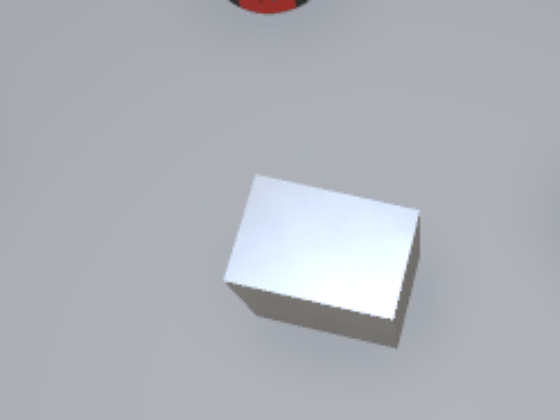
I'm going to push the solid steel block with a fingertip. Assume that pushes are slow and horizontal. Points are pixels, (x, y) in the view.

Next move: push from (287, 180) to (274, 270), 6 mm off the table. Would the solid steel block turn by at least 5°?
Yes.
